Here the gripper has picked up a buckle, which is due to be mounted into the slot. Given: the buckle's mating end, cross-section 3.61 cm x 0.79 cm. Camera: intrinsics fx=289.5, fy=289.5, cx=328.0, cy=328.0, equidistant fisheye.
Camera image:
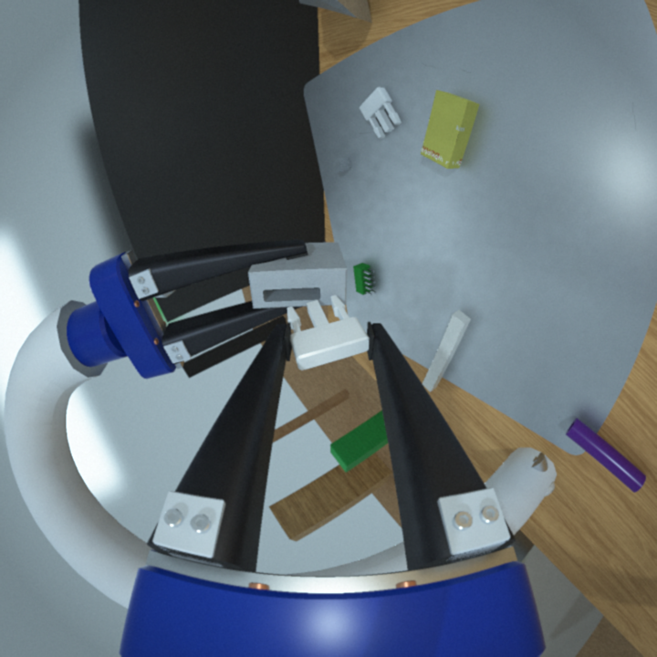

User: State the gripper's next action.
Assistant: Swing the buckle's tail end 13° left and 5° towards the camera, pivoting on its leading end. Twist it 7° clockwise, as seen from its tail end. Move the buckle 13.6 mm left and 5.8 mm towards the camera. Then push it straight in.

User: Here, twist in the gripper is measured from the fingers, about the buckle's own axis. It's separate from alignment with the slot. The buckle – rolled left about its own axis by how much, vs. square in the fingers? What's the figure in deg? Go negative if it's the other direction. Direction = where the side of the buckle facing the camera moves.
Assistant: 6
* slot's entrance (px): (291, 294)
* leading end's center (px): (312, 306)
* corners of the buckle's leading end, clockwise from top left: (286, 307), (336, 294), (337, 304), (289, 317)
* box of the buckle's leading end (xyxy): [286, 294, 337, 317]
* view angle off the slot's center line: 27°
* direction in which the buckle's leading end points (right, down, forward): [-0.29, -0.61, 0.74]
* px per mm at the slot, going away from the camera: 1.4
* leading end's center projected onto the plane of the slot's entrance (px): (312, 303)
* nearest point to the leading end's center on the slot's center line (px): (291, 297)
